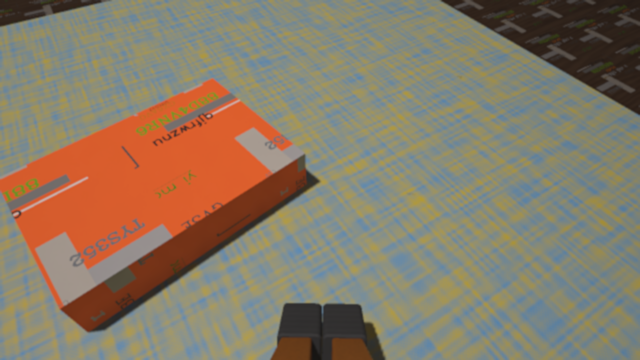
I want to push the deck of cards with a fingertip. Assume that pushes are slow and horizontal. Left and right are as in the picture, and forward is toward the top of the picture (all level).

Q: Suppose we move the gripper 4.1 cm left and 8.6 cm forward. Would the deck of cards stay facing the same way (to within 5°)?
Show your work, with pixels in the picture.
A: The push goes from [322, 317] to [227, 122].
In the picture, it goes mostly up.
The center of mass is at [161, 181]. Projected to the push's height, it's at [159, 177].
The push's line passes right of the center of mass.
Pushing up, right of the center of mass, turns it counterclockwise.
Answer: No
